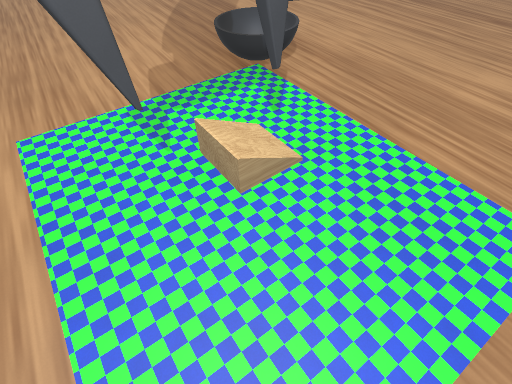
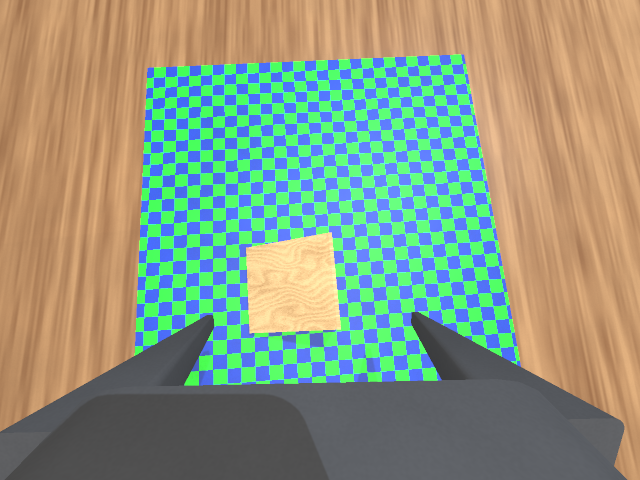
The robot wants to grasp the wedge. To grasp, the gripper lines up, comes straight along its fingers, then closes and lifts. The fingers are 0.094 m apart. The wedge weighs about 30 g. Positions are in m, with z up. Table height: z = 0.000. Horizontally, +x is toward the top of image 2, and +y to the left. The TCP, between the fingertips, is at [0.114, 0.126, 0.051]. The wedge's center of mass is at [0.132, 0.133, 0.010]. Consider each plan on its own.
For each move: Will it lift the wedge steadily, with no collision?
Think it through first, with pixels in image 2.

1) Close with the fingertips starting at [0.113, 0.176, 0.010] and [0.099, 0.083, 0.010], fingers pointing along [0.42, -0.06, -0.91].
Open fingertips: [230, 316] and [385, 339]
Their height above the table: 0.010 m
Way in: clear.
The fingers overlap it by 0.009 m from their tips.
They meet a corner or a slope.
That's too steep for friction to hold.
Answer: No.

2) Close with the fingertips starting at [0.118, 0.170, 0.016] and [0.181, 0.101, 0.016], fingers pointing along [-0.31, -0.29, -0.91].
Open fingertips: [238, 308] and [353, 205]
Their height above the table: 0.016 m
Way in: clear.
The fingers overlap it by 0.008 m from their tips.
They meet a corner or a slope.
That's too steep for friction to hold.
Answer: No.
